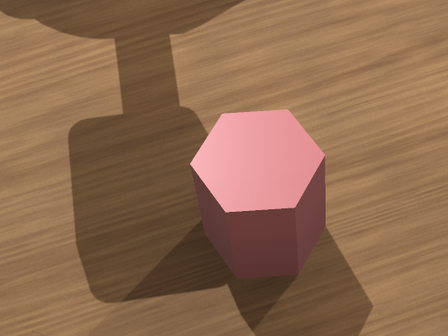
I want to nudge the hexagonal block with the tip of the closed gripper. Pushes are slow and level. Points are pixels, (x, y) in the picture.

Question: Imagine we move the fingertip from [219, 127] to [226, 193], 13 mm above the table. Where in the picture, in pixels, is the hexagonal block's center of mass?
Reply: [261, 196]

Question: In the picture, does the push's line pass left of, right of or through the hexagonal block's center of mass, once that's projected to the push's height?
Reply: Left of it

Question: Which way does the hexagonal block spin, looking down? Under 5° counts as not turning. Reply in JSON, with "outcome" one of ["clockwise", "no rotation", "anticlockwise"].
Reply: {"outcome": "anticlockwise"}
